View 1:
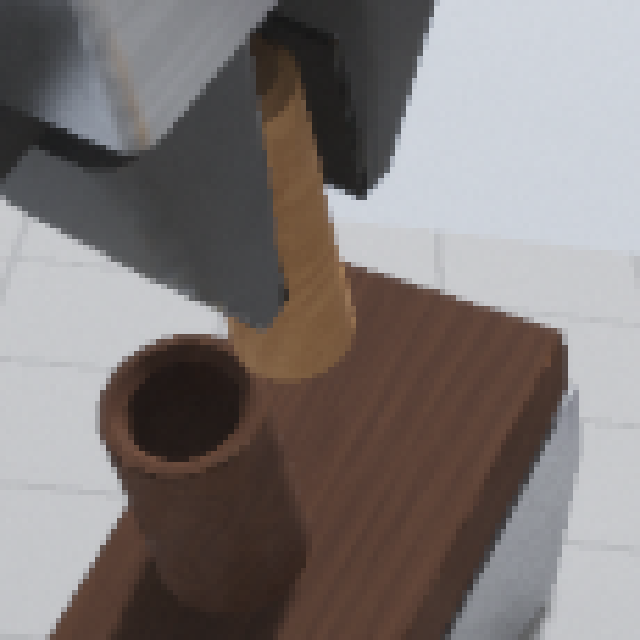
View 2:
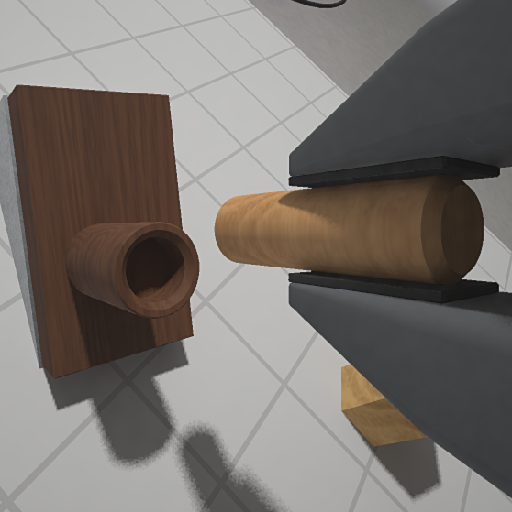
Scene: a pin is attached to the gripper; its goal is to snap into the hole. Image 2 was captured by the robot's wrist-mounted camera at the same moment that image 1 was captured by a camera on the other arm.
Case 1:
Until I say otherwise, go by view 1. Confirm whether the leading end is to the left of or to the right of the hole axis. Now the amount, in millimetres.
14.8 mm right

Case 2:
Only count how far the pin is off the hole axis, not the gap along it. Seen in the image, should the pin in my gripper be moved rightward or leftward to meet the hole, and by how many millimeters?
Leftward, 14.8 mm

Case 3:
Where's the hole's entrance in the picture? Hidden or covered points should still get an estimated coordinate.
[181, 403]

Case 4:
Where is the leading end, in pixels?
[295, 337]

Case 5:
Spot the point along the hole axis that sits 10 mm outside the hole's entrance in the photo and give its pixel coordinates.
[163, 355]

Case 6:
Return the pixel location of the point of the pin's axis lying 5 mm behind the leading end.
[288, 311]

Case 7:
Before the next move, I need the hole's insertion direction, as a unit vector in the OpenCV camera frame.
[0.18, 0.48, 0.86]

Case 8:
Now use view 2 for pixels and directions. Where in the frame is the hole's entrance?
[159, 270]

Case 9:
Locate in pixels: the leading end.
[237, 229]

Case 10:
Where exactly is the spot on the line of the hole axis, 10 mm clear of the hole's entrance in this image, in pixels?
[184, 274]

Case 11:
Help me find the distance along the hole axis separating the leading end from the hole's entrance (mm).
10.8

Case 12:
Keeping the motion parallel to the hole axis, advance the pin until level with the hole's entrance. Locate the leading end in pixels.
[208, 229]

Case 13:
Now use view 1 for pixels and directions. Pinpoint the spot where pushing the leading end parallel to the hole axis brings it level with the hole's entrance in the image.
[309, 390]

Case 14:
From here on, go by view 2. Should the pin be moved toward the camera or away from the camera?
toward the camera

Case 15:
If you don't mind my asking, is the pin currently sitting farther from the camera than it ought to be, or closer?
farther
